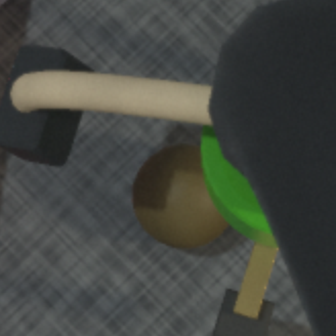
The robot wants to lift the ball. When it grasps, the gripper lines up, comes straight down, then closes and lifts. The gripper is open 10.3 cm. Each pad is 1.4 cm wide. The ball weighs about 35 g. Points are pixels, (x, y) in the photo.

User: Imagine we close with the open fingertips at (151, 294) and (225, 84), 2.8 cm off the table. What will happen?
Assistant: It's held firmly, and lifts cleanly.
